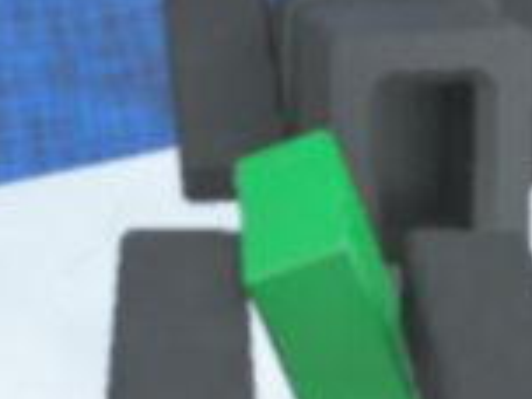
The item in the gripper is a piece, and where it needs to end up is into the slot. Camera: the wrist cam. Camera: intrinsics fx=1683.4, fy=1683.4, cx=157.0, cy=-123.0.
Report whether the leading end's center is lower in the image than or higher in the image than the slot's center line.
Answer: Lower
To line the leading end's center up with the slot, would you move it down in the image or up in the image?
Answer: Up
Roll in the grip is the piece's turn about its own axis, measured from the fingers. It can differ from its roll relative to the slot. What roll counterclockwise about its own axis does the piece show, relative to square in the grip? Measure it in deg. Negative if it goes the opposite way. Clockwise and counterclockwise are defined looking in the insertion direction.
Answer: 22
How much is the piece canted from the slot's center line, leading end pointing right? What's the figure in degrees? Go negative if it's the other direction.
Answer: 9
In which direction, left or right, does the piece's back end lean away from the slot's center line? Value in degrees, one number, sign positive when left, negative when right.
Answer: 9
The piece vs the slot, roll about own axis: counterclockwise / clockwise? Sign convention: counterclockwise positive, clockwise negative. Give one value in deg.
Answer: 22
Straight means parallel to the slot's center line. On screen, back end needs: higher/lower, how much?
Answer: Higher, 7°
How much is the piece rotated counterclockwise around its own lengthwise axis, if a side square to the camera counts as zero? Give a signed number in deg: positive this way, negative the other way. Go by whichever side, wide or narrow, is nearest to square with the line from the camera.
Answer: 12
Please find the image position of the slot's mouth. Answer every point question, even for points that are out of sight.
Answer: [432, 178]
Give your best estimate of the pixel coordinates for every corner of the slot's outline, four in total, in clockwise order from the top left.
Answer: [385, 88], [481, 84], [478, 266], [384, 272]
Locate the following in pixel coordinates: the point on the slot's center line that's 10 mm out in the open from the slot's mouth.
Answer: [462, 208]
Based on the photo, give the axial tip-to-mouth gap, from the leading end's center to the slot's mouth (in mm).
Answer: 11 mm
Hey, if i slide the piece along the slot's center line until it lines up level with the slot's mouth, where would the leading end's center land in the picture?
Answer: [291, 194]
